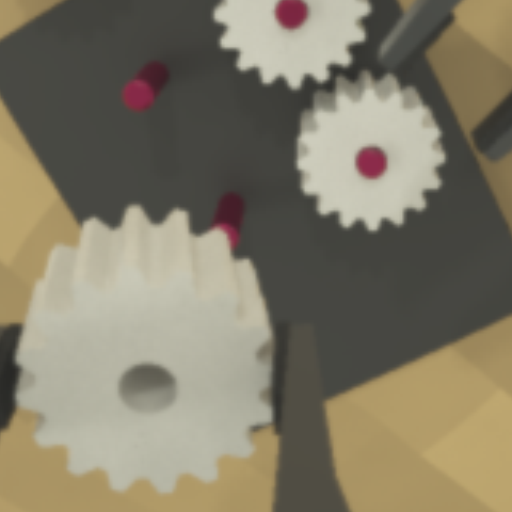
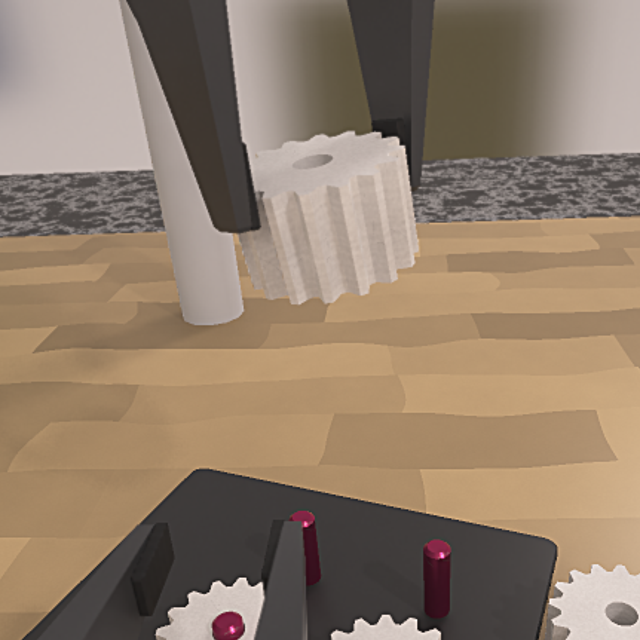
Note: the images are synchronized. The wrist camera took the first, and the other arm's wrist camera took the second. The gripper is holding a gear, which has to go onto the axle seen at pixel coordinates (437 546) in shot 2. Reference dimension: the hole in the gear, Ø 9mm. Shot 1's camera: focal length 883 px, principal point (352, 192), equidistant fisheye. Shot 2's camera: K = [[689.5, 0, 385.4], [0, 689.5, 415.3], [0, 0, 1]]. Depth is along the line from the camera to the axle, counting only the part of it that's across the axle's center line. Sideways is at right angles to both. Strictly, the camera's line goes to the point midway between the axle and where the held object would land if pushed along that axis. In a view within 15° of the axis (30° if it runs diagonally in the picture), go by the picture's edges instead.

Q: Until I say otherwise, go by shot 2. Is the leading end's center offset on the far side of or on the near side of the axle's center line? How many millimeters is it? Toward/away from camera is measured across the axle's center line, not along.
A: Far side, 0.7 mm
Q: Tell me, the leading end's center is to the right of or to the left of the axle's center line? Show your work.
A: Leading end at (334, 262), axle at (437, 546)
Gap along the axis ≈ 89.4 mm
Pushed straight on, it lands at (356, 547)
Its miss has a component of 80.7 px left
Scale that way ≈ 3.3 px/mm
Offset = 80.7 / 3.3 = 24.5 mm
Answer: Left
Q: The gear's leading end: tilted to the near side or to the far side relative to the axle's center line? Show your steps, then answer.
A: Leading end at (334, 262)
20 mm back along its center line: (316, 178)
If it were straight, that would be at (328, 174)
The difference has a component of 2.3 px to the near side
At about 1.06 px/mm, that's 2.3 / 1.06 = 2.2 mm
Its back end leans asin(2.2 / 20) = 6° that way, so its leading end points to the far side
Answer: Far side
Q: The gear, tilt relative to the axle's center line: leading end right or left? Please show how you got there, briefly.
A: Leading end at (334, 262)
20 mm back along its center line: (316, 178)
If it were straight, that would be at (328, 174)
The difference has a component of 11.2 px left
At about 4.54 px/mm, that's 11.2 / 4.54 = 2.5 mm
Its back end leans asin(2.5 / 20) = 7° that way, so its leading end points right
Answer: Right
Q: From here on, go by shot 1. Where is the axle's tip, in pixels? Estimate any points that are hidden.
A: (137, 96)
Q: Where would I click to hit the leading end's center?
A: (148, 315)
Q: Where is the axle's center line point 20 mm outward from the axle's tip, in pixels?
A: (121, 116)
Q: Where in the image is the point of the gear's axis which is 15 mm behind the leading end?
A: (148, 359)
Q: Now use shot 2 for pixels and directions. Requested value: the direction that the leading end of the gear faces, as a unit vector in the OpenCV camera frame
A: [0.16, 0.78, 0.60]
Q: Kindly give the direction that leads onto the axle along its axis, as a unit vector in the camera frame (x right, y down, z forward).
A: [0.04, 0.85, 0.52]
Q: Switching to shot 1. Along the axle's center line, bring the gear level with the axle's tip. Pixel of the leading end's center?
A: (207, 157)
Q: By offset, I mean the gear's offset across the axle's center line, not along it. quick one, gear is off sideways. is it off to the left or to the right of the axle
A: to the right
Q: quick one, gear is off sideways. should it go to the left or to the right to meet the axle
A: to the left
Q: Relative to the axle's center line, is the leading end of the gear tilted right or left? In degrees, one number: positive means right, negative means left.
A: -8
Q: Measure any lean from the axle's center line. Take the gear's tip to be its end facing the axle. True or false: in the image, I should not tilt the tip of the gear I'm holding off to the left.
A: True
